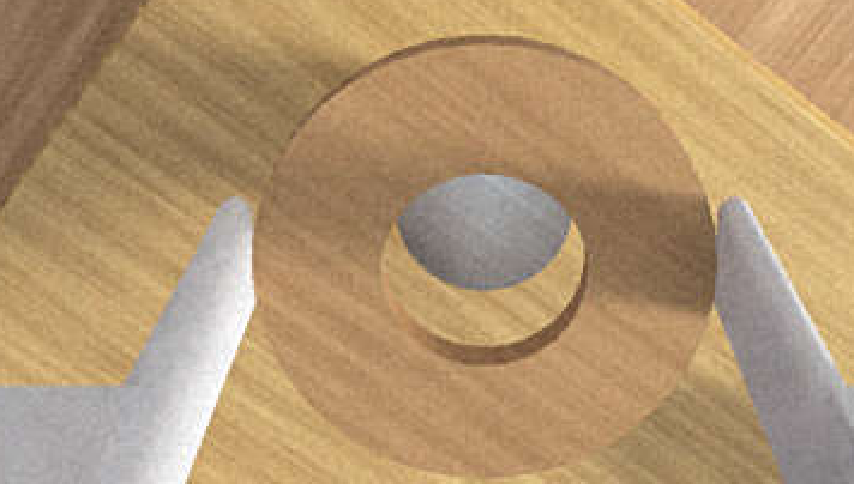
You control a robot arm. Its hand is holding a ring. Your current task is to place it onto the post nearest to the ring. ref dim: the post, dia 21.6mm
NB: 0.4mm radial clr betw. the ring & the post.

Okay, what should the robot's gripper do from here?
It's lined up and straight, so slide it straight on.
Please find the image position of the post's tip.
(483, 208)
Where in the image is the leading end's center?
(484, 255)
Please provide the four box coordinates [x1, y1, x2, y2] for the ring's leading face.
[259, 34, 709, 455]
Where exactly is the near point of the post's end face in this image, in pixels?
(483, 123)
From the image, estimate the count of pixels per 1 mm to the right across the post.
8.2
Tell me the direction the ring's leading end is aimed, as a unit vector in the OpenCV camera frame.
[0.00, -0.31, 0.95]
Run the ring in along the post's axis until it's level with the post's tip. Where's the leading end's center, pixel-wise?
(484, 210)
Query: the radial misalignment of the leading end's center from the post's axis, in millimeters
0.2
